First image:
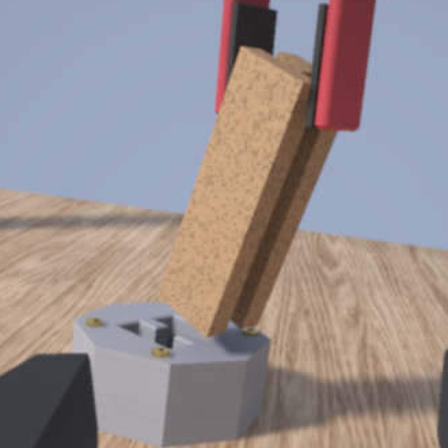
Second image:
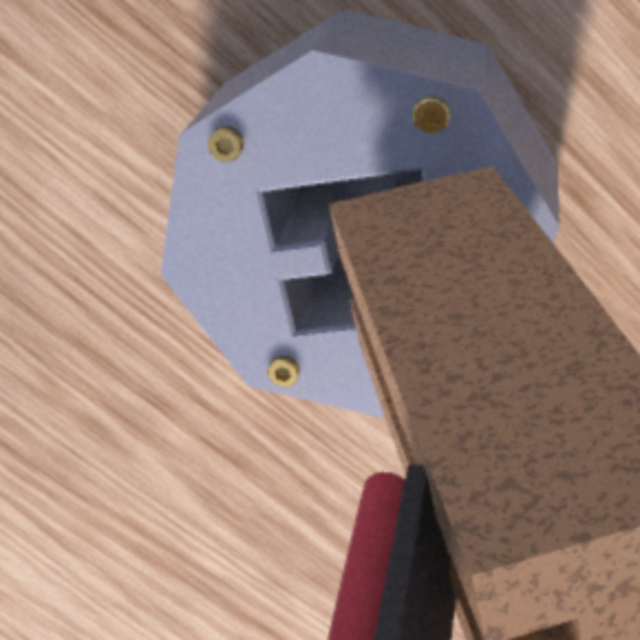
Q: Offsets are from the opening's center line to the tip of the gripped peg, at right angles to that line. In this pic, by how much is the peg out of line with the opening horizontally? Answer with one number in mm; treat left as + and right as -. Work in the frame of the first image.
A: -12.7 mm
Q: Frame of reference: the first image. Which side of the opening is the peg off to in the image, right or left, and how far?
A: Right, 12.7 mm
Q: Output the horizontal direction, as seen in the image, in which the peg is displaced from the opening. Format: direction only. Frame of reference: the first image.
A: right
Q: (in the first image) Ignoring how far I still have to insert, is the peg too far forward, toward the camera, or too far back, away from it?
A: It's too far forward.
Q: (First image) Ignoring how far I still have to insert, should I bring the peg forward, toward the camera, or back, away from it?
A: I should bring it back.
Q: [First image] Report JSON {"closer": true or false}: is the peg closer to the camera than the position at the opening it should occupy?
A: {"closer": true}
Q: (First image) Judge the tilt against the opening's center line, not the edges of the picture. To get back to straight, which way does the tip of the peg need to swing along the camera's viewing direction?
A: Toward the camera
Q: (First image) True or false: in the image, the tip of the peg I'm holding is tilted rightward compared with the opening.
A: False
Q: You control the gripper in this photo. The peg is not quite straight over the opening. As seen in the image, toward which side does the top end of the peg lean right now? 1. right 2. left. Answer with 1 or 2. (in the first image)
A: 1
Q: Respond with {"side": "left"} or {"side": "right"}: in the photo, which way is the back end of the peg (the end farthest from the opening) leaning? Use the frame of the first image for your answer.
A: {"side": "right"}
